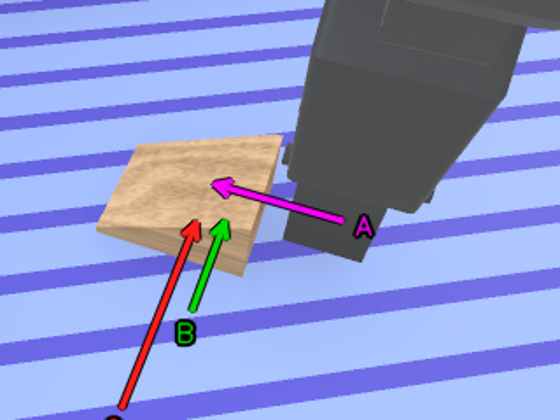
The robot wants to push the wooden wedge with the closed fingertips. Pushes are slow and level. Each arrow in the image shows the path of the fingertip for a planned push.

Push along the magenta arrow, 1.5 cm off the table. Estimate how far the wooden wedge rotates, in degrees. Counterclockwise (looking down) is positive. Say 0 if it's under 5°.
0
